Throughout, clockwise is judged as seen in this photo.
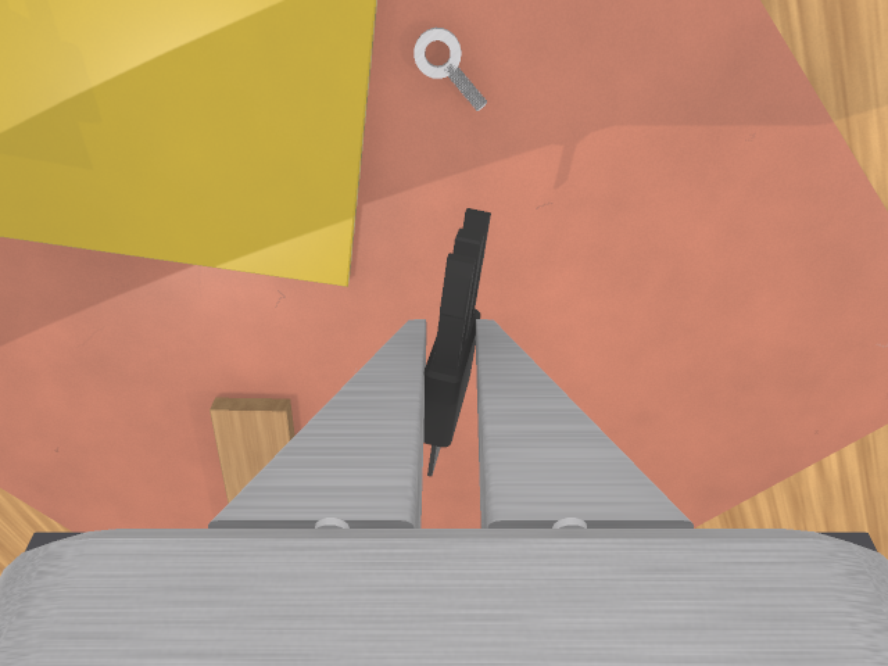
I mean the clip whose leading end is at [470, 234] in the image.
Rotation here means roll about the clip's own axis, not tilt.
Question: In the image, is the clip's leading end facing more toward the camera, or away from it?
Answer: Toward
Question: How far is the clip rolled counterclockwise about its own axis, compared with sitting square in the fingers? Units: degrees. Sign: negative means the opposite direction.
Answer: -12
